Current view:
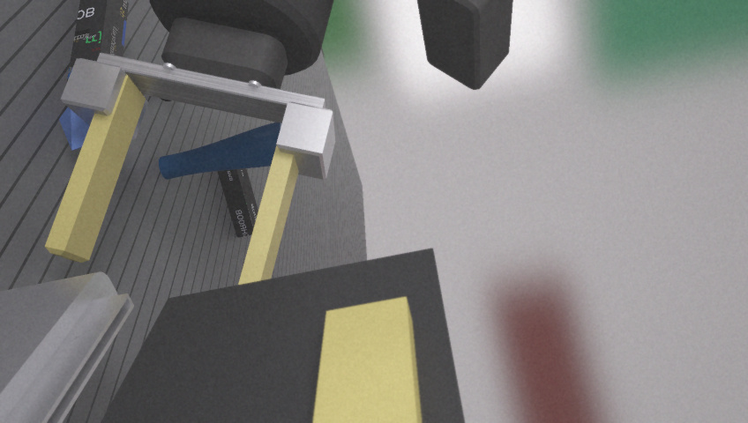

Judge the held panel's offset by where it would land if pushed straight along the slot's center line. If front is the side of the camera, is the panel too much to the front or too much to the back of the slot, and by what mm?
Too much to the front, 5 mm.
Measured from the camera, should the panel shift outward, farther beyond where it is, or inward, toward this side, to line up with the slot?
Outward
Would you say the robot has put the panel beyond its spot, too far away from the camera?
No
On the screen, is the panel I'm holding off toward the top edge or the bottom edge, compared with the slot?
bottom
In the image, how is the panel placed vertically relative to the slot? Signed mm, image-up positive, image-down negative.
-3 mm
